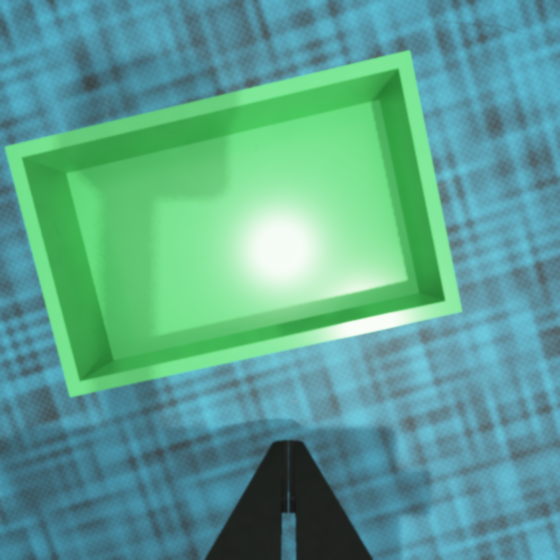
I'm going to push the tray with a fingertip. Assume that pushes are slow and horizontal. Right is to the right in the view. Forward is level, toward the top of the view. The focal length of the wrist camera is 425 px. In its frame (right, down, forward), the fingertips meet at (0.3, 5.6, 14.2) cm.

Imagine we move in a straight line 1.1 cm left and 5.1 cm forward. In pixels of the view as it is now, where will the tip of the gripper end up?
(254, 293)

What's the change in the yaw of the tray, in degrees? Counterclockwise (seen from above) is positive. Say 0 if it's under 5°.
0

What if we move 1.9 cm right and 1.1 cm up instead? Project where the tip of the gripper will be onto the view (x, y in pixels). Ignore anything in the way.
(348, 462)

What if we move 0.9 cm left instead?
(262, 446)
